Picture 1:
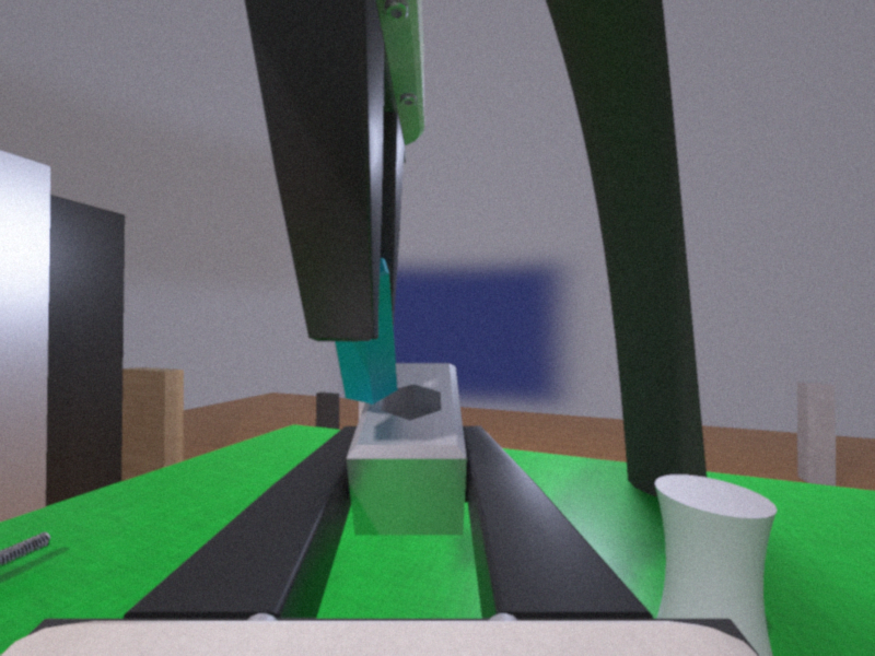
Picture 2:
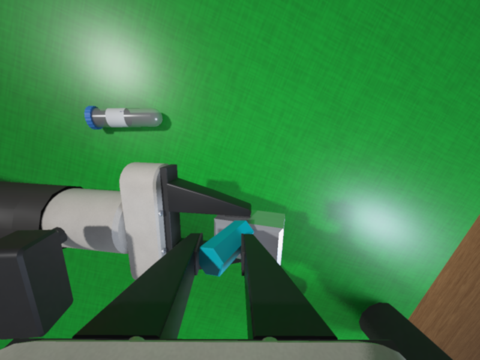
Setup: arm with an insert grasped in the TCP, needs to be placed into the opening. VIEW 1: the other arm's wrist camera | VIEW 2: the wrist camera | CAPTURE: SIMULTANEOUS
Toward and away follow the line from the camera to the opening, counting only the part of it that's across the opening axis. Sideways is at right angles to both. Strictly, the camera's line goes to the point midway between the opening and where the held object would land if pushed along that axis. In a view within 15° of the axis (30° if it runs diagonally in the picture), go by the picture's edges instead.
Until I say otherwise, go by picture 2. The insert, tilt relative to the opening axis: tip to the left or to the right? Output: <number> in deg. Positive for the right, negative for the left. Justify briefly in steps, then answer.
Tip at [242, 230]
30 mm back along its center line: [219, 252]
If it were straight, that would be at [229, 255]
The difference has a component of 10.2 px to the left
At about 1.74 px/mm, that's 10.2 / 1.74 = 5.9 mm
Its back end leans asin(5.9 / 30) = 11° that way, so its tip points to the right
Final answer: +11
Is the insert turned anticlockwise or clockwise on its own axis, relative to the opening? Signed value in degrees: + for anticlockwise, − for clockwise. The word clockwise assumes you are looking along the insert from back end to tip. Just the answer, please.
+13
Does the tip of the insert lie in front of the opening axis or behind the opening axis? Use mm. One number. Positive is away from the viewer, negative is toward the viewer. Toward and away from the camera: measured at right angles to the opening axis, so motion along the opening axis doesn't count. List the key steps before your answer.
Picture 2: tip at [242, 230], opening at [242, 243]
Picture 1: tip at [370, 385], opening at [411, 400]
Let g be the gap along the axis, d the offset away from picture 2's camera, and s the offset to the right in picture 2
s ≈ -3.9 mm
In picture 2 it looks -7.7 mm out along the axis: 0.56 g + 0.83 d + 0.02 s = -7.7
In picture 1 it looks 5.2 mm out along the axis: 0.85 g - 0.24 d + 0.47 s = 5.2
Solving: g = 4.8 mm, d = -12.4 mm
Final answer: -12.4
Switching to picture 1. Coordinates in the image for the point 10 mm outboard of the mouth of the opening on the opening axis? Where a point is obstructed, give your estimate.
[411, 373]
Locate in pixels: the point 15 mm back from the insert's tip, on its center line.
[365, 347]
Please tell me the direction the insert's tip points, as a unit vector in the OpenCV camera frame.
[0.00, 0.84, 0.55]
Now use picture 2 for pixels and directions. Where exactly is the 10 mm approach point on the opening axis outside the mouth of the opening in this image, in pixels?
[238, 250]
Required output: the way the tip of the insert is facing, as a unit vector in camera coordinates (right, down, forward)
[0.47, -0.20, 0.86]
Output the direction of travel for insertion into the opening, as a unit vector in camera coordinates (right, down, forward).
[0.27, -0.22, 0.94]
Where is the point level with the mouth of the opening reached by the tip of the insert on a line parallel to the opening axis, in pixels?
[244, 227]
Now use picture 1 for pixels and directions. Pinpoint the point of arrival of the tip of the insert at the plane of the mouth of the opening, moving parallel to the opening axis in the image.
[371, 398]
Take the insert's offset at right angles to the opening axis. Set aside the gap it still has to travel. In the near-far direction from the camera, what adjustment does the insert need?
Move it nearer the camera.
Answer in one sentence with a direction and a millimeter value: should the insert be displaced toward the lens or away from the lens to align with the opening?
It should be displaced 2.9 mm toward the lens.
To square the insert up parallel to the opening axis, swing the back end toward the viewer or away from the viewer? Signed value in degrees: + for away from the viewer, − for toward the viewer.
+12
